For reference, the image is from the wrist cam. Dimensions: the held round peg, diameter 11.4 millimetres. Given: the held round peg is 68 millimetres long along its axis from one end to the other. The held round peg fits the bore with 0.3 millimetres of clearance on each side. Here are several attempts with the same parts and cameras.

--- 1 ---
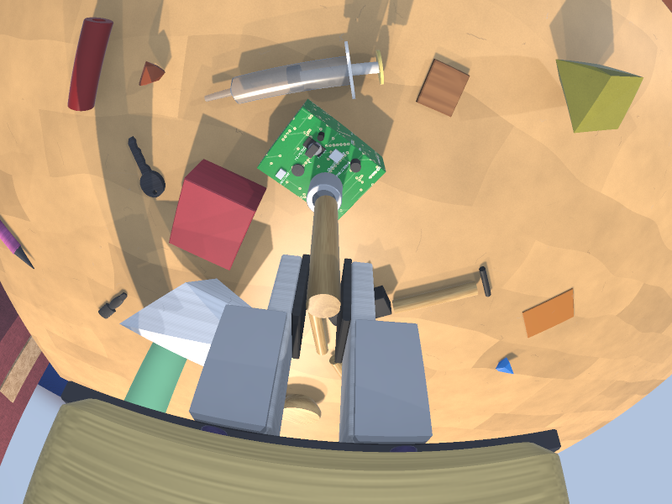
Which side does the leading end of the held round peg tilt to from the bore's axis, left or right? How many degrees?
left, 3°
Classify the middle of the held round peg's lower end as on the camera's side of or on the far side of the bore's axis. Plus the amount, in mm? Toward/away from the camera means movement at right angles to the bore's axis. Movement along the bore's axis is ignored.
far side, 1 mm
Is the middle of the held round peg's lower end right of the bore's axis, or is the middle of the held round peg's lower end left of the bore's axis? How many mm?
right, 1 mm
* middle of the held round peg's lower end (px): (326, 205)

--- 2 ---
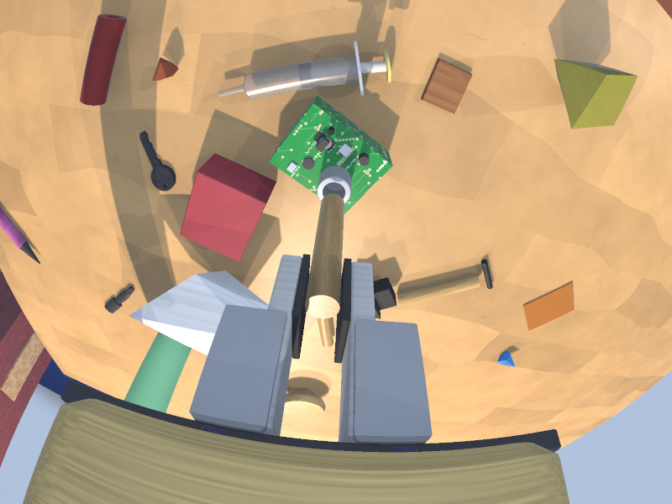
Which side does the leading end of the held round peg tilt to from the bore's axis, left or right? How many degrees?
0°
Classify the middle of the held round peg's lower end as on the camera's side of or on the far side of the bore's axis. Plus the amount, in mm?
0 mm
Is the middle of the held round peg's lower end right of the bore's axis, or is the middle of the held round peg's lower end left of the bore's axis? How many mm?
0 mm
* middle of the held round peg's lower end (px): (332, 203)

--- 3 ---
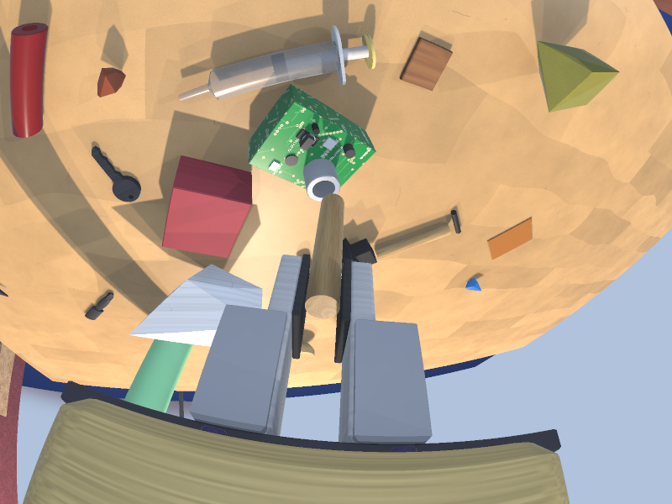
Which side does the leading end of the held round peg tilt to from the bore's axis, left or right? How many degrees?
right, 10°
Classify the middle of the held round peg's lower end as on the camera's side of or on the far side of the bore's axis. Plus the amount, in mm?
camera's side, 1 mm
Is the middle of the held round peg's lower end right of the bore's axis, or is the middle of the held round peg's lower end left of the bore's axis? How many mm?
right, 3 mm
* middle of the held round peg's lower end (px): (332, 203)

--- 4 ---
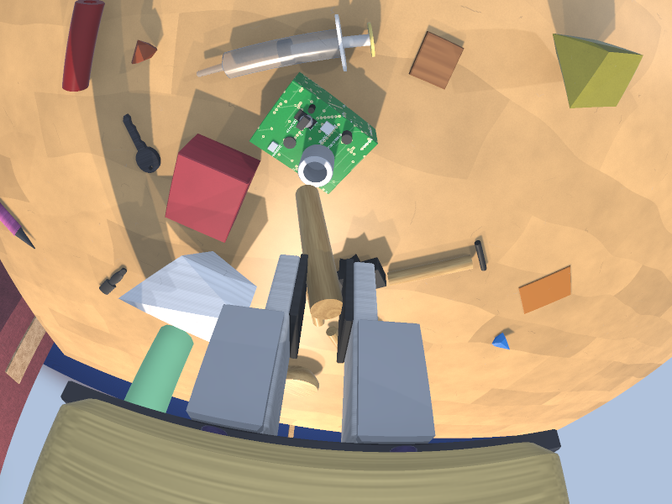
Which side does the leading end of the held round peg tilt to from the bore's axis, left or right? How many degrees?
left, 12°
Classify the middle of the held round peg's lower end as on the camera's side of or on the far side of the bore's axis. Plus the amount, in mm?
far side, 6 mm
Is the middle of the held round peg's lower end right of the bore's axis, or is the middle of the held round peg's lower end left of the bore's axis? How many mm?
left, 1 mm
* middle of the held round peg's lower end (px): (307, 194)

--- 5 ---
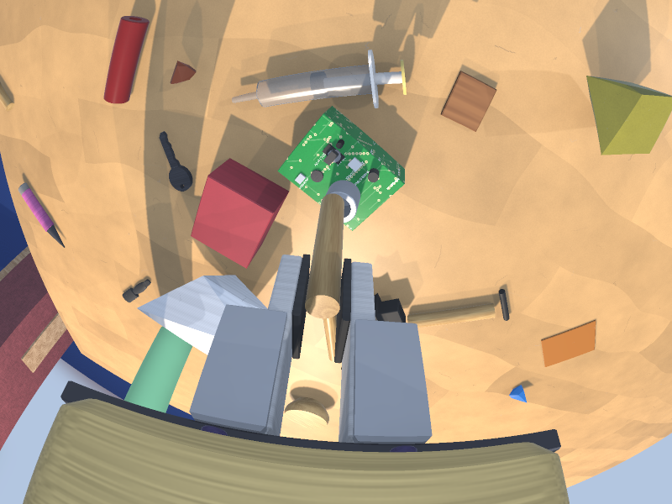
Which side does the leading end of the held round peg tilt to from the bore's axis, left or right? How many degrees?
left, 8°
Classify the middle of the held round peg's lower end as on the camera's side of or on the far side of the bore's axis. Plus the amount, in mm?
camera's side, 3 mm
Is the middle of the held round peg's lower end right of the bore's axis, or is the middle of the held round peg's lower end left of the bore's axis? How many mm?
left, 4 mm
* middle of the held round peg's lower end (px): (332, 203)

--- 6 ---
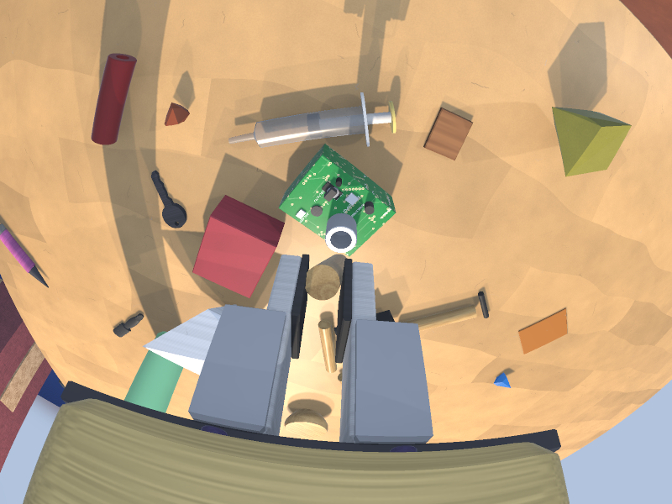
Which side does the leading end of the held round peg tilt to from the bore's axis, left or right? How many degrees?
right, 4°
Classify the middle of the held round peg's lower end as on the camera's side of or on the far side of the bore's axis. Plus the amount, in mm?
far side, 5 mm
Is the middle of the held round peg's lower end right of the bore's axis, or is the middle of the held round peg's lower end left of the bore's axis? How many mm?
left, 1 mm
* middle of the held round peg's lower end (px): (338, 264)

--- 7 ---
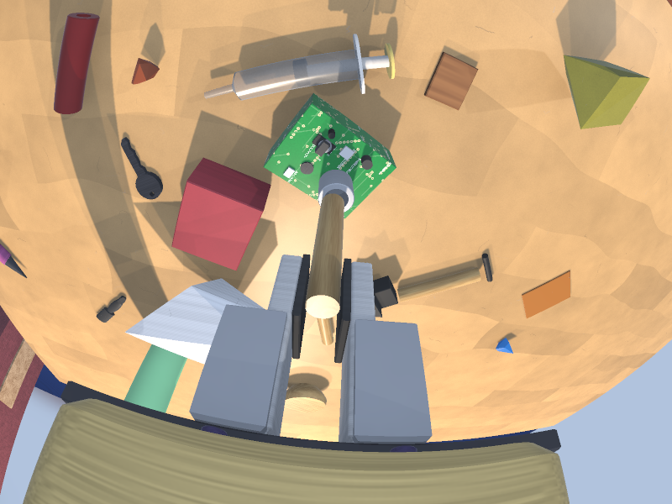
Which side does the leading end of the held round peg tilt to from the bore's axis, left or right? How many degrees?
right, 4°
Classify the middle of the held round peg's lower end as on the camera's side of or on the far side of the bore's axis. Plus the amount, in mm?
far side, 2 mm
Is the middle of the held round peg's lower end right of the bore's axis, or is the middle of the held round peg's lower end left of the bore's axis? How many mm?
left, 2 mm
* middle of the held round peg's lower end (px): (332, 203)

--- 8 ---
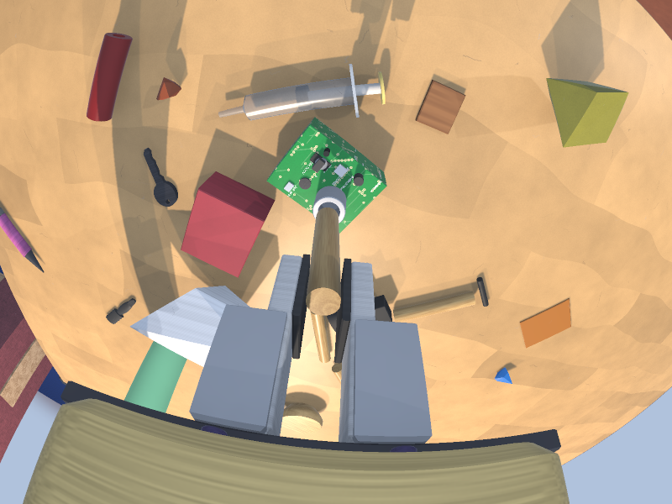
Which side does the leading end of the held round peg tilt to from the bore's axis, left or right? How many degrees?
left, 3°
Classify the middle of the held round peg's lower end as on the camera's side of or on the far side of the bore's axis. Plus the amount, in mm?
camera's side, 3 mm
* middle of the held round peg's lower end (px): (327, 217)
